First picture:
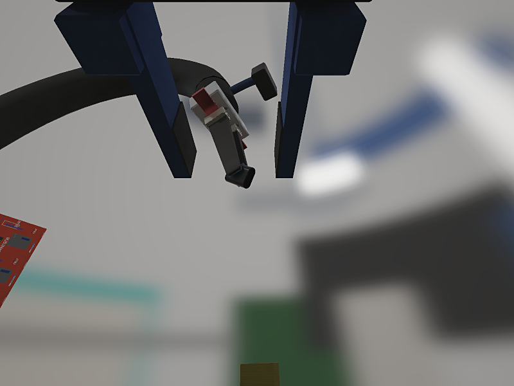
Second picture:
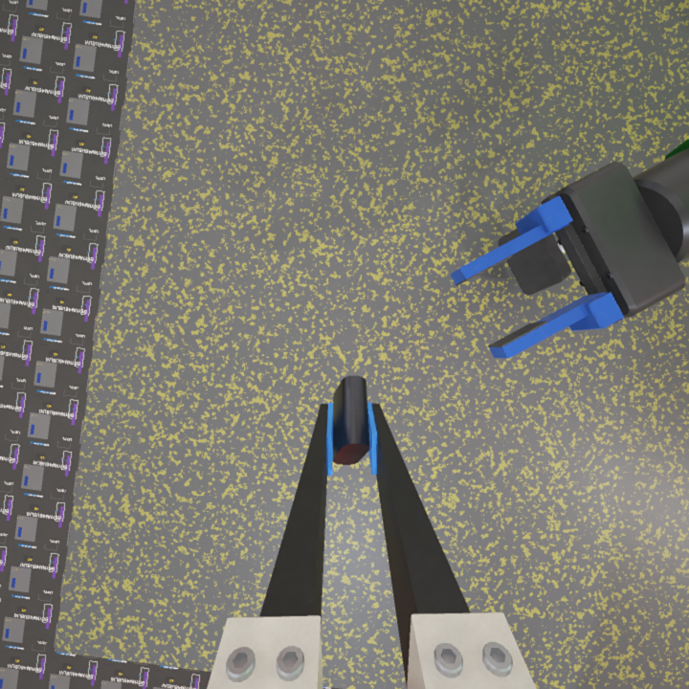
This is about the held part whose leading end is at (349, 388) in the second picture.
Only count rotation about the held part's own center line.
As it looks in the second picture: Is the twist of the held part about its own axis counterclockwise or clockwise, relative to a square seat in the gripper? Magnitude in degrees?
Clockwise, 17 deg
